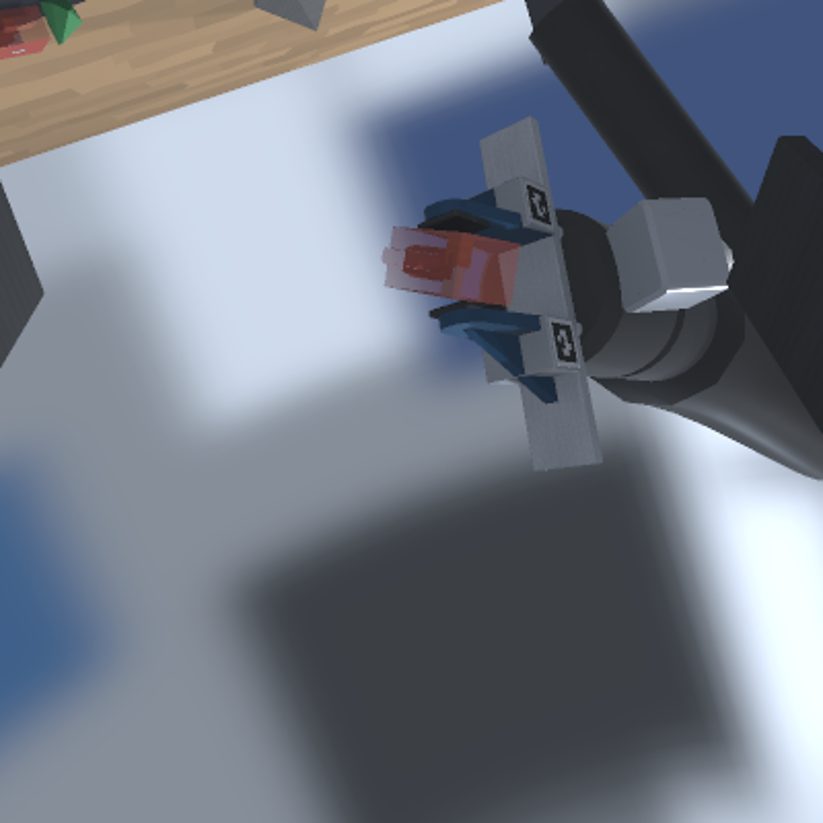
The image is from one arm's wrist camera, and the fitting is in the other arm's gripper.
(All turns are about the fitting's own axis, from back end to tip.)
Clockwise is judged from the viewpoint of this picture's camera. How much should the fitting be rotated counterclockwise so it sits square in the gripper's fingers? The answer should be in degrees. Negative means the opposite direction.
+23
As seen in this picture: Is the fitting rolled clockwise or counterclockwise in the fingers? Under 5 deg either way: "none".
Clockwise
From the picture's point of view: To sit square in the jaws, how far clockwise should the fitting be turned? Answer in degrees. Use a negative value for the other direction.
-23
